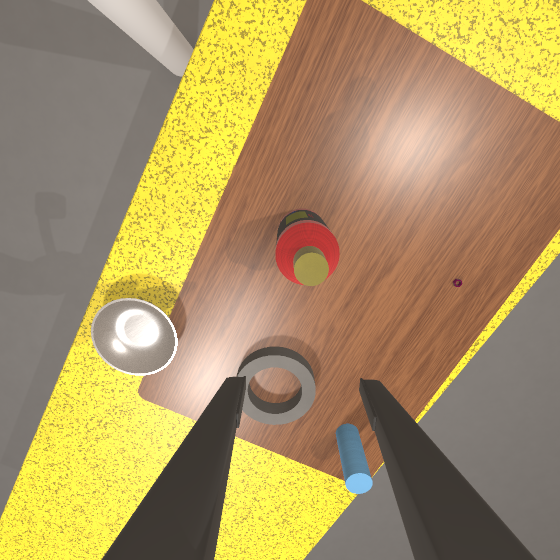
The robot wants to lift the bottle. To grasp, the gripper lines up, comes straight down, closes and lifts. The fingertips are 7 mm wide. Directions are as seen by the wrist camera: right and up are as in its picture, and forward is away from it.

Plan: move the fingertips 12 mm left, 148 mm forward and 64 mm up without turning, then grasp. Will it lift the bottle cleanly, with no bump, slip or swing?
No.

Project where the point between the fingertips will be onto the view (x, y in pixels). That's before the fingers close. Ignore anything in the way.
[278, 259]

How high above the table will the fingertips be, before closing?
137 mm

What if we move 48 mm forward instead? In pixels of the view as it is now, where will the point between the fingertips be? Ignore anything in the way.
[297, 358]

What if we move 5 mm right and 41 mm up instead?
[313, 291]

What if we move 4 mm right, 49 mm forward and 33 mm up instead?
[303, 301]

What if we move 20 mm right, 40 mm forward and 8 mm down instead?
[332, 375]
